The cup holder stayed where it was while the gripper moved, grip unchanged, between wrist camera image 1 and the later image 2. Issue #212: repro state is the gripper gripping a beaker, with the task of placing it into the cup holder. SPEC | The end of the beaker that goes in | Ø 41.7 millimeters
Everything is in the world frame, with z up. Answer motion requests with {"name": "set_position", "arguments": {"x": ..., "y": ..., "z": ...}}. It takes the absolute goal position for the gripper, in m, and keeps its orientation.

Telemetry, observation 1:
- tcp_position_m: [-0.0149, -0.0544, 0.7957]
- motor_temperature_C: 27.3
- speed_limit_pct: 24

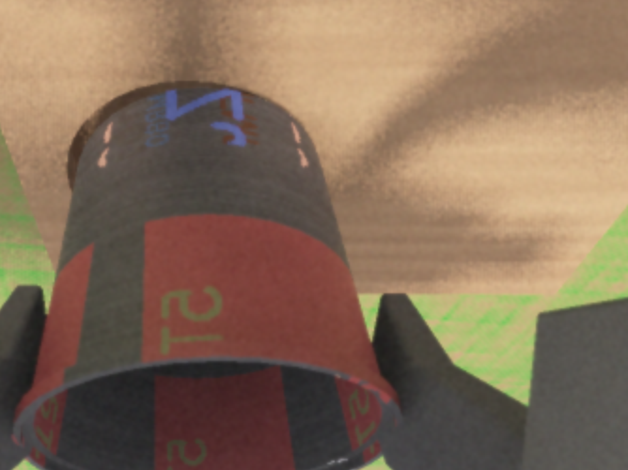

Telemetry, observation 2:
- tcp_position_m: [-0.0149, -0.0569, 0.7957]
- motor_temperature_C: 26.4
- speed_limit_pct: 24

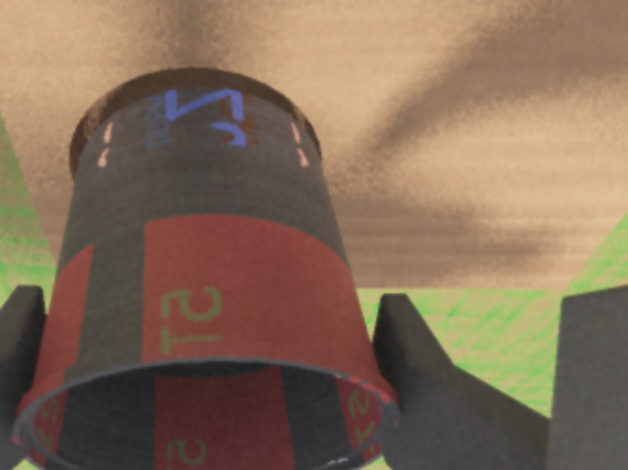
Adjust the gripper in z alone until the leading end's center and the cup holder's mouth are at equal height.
{"name": "set_position", "arguments": {"x": -0.0149, "y": -0.0569, "z": 0.7925}}
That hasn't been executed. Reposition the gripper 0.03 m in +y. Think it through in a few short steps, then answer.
Now at [-0.0149, -0.0569, 0.7957]
Move by [0.0000, 0.0300, 0.0000]
x: -0.0149 + 0.0000 = -0.0149
y: -0.0569 + 0.0300 = -0.0269
z: 0.7957 + 0.0000 = 0.7957
Answer: {"name": "set_position", "arguments": {"x": -0.0149, "y": -0.0269, "z": 0.7957}}
